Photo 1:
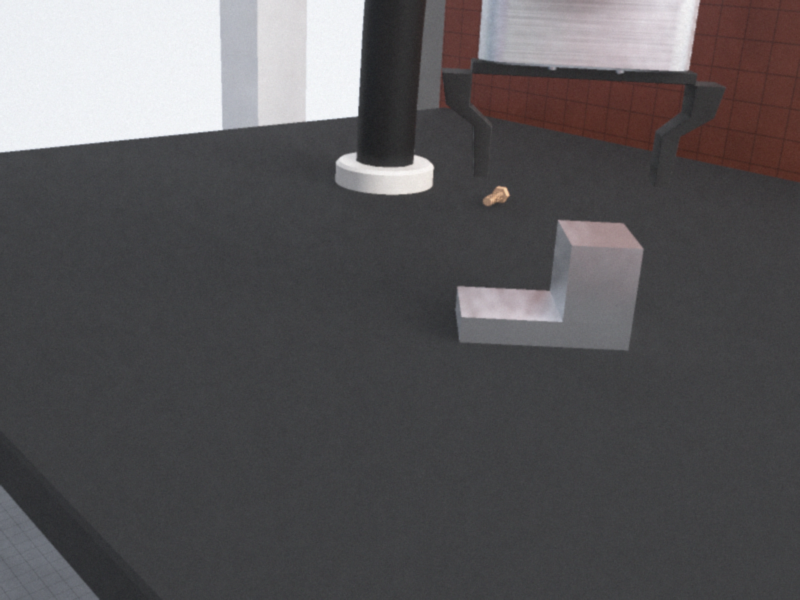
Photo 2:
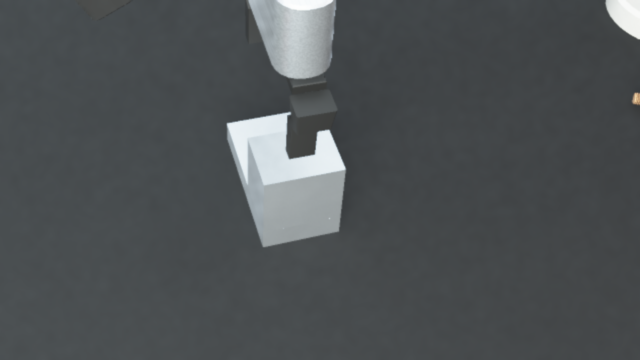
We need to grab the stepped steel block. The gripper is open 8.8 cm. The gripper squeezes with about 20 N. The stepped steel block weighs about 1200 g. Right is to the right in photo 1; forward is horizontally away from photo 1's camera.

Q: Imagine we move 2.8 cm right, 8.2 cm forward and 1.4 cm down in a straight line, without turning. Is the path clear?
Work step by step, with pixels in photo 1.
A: Path of the gripper's tip: [569, 178] to [587, 173]
Height above the table: 9.0 cm to 7.6 cm
Nothing is in the way.
Answer: Yes.
